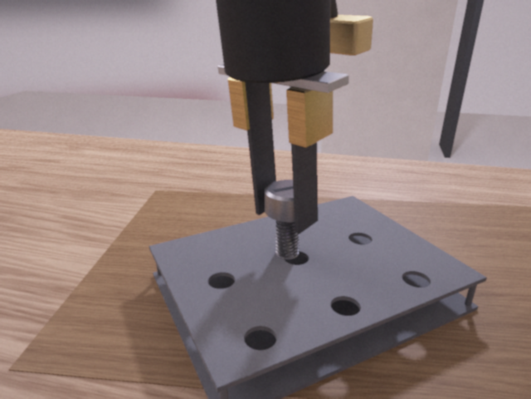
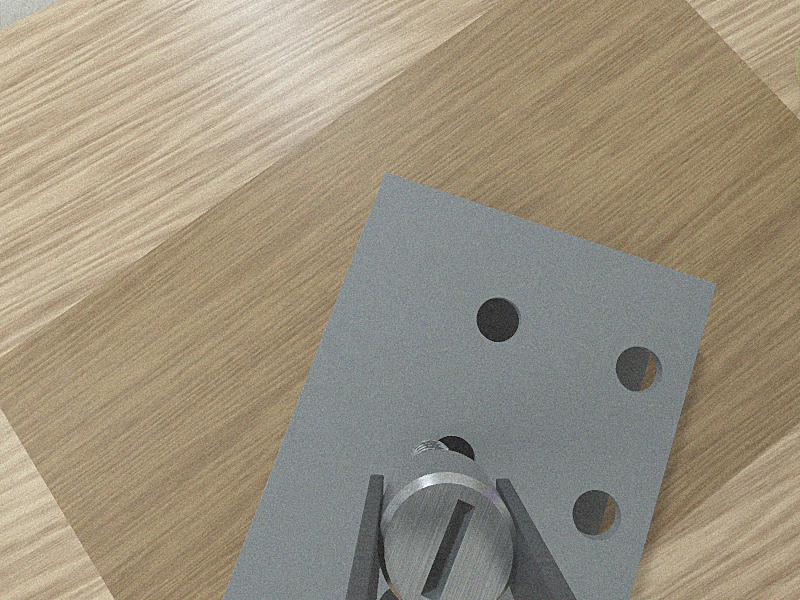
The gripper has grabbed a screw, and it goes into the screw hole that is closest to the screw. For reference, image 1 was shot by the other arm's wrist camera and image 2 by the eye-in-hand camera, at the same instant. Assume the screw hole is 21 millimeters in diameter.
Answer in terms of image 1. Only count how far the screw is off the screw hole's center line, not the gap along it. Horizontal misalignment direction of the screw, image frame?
left

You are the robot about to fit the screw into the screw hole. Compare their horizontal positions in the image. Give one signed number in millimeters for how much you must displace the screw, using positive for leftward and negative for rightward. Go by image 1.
-7.7 mm

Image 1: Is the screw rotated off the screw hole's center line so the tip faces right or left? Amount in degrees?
0.0°

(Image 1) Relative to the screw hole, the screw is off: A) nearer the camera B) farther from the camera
B

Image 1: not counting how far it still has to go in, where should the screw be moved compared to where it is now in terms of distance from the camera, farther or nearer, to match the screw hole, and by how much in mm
nearer, 5.5 mm
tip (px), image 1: (287, 253)
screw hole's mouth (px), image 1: (296, 257)
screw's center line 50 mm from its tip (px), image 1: (288, 200)
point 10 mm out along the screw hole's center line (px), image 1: (296, 247)
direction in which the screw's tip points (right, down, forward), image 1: [0.01, 0.89, 0.45]
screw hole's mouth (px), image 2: (452, 459)
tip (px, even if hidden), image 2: (431, 461)
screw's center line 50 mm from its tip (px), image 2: (443, 527)
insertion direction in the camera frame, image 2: [0.02, 0.10, 0.99]
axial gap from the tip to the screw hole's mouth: 0.2 mm
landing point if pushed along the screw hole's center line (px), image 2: (431, 460)
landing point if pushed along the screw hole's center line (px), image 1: (287, 253)
